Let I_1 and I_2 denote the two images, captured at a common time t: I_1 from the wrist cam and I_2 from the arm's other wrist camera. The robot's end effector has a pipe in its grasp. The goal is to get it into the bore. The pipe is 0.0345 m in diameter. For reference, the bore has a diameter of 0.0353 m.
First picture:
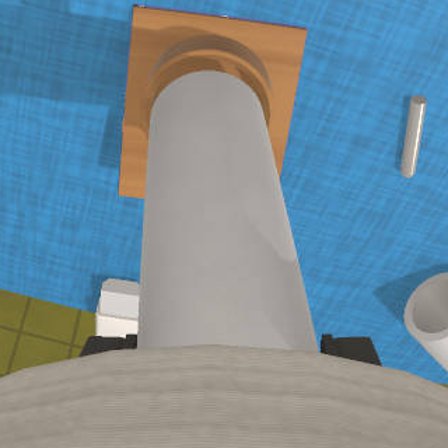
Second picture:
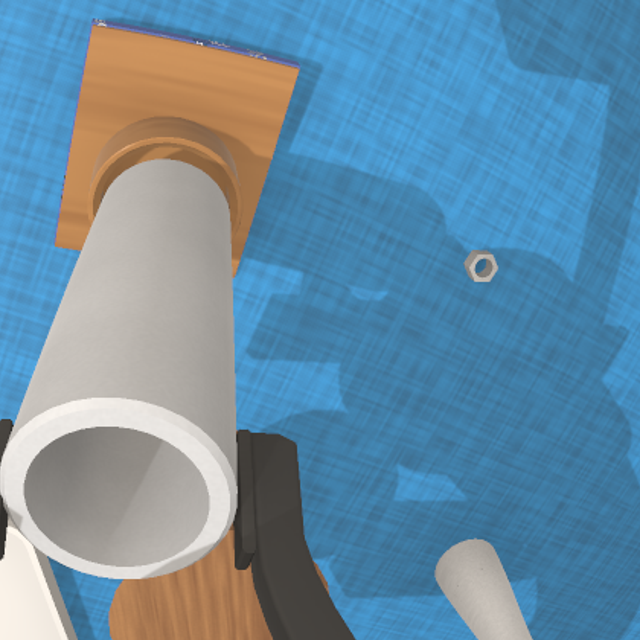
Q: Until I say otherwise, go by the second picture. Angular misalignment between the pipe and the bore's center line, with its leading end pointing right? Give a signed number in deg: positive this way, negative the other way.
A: 4
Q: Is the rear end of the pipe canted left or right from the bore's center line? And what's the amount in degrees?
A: 4 degrees left
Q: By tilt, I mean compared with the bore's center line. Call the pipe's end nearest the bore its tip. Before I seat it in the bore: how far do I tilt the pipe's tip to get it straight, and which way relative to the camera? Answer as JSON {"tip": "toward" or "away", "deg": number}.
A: {"tip": "toward", "deg": 6}
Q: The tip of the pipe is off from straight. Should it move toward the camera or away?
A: toward
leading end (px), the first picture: (207, 122)
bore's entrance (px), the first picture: (207, 114)
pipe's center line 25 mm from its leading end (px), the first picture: (210, 165)
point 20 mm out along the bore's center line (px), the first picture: (204, 140)
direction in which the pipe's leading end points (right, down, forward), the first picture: [-0.08, -0.54, 0.84]
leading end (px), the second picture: (164, 221)
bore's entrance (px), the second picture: (165, 209)
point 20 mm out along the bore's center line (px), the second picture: (165, 244)
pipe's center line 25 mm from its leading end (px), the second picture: (157, 259)
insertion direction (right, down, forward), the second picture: [-0.01, -0.69, 0.72]
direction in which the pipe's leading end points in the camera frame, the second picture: [0.06, -0.62, 0.79]
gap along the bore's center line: 7 mm
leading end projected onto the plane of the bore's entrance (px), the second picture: (164, 209)
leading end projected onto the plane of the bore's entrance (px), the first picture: (207, 114)
